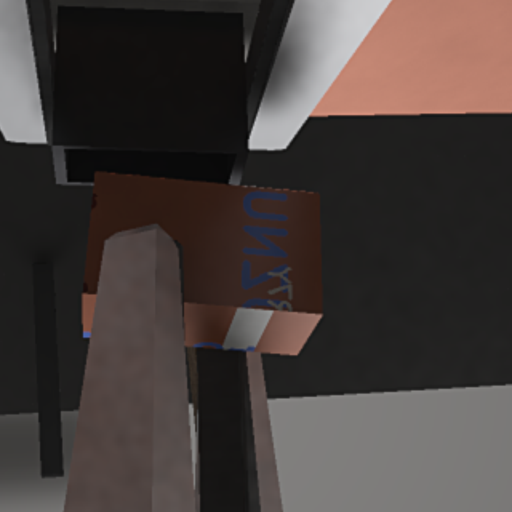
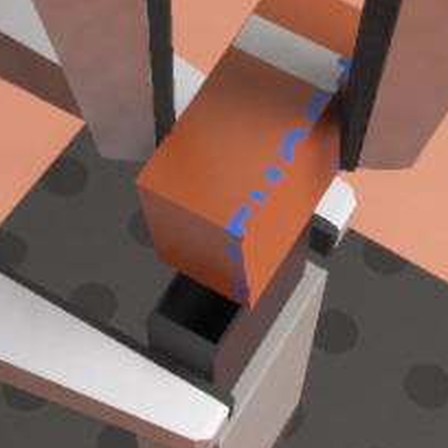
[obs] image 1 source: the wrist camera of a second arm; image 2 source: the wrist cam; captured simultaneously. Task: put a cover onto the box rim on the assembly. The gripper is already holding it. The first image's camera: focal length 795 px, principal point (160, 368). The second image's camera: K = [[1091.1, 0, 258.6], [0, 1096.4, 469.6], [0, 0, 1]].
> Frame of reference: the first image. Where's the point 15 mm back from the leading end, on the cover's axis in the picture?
(197, 301)
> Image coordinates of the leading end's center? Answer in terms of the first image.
(201, 208)
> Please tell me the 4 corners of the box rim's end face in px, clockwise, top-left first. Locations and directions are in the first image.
(51, 145), (249, 151), (238, 189), (56, 184)
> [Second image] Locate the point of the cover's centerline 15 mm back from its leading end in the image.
(262, 119)
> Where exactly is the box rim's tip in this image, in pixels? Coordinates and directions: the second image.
(233, 255)
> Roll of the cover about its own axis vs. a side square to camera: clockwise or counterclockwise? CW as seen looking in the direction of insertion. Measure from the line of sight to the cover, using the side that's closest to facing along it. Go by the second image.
Clockwise
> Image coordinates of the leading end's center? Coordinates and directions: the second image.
(268, 188)
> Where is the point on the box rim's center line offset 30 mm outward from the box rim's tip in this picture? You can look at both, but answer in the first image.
(149, 365)
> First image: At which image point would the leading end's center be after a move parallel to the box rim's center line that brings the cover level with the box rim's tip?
(200, 171)
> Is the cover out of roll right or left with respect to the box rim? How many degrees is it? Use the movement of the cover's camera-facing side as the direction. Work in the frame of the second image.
Left, 1°
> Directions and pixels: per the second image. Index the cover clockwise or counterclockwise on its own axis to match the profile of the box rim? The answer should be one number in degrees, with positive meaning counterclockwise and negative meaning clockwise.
1
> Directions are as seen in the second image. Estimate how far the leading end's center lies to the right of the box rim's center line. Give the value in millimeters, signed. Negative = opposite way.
4
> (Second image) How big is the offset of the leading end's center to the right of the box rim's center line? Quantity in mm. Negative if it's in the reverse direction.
4
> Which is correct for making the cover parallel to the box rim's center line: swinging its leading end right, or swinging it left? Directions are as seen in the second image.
Left
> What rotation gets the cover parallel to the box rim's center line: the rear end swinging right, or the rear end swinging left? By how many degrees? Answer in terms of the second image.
Right, 5°
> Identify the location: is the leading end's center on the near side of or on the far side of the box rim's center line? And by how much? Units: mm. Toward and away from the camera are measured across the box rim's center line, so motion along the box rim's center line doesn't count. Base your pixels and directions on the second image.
Far side, 7 mm
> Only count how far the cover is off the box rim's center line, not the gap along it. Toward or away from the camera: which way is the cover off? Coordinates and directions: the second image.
Away from the camera
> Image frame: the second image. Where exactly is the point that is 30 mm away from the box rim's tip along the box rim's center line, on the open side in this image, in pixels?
(240, 116)
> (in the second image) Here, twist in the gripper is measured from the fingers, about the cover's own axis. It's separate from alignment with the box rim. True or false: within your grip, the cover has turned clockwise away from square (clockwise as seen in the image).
True
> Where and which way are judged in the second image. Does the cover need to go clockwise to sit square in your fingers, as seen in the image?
No
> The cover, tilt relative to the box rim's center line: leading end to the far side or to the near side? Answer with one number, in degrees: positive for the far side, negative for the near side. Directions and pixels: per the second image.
1
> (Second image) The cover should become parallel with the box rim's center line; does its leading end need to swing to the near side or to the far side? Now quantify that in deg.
Near side, 1°
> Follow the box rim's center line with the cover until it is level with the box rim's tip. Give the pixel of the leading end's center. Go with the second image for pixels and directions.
(266, 212)
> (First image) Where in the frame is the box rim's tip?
(149, 168)
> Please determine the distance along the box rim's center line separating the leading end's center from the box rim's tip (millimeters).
6 mm
